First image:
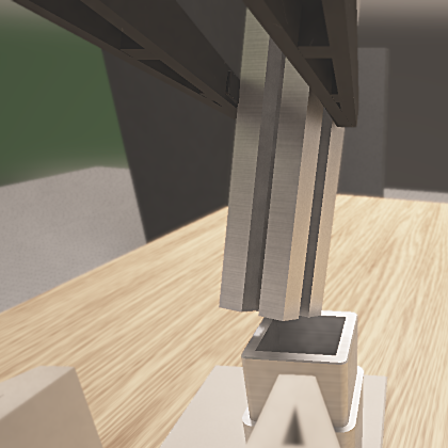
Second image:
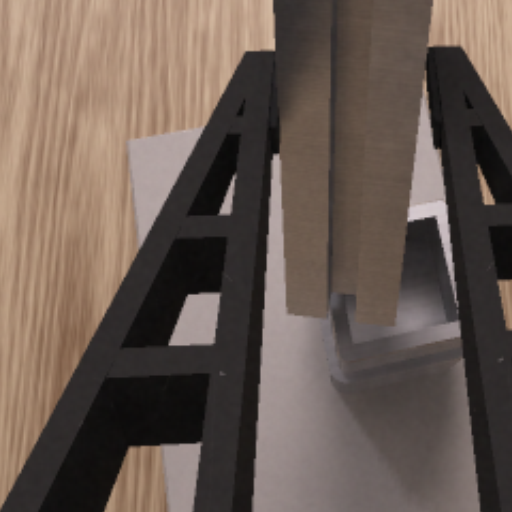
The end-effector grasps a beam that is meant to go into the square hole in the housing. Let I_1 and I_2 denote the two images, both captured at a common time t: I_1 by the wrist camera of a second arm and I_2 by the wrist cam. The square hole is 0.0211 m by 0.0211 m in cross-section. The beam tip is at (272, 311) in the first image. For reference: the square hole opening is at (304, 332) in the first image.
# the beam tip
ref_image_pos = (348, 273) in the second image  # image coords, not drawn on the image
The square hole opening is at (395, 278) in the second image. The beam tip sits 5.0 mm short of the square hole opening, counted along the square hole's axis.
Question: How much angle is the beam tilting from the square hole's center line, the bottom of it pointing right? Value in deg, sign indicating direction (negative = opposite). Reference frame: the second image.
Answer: 0
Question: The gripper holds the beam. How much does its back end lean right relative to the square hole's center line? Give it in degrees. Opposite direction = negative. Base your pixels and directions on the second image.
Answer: 0
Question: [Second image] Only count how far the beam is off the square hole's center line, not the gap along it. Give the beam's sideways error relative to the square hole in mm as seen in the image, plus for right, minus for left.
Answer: -9.2 mm
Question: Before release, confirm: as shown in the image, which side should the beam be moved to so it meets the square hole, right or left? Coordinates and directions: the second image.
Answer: Right
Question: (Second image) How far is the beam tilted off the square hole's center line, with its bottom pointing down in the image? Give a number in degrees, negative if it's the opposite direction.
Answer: 22
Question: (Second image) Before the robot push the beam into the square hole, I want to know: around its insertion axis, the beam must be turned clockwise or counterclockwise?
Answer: Counterclockwise
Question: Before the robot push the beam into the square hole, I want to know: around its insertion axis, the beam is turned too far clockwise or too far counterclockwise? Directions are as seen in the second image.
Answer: Too far clockwise
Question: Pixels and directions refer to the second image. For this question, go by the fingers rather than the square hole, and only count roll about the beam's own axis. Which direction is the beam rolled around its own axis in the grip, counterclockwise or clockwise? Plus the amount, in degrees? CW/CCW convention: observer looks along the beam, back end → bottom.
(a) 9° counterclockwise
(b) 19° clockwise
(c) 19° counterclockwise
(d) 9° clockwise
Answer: d
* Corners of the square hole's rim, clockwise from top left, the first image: (276, 312), (346, 316), (336, 355), (255, 350)
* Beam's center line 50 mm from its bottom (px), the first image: (293, 124)
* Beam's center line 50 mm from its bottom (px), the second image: (356, 97)
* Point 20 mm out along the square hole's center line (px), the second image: (401, 258)
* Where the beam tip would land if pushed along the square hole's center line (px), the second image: (348, 278)
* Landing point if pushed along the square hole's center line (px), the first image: (273, 327)
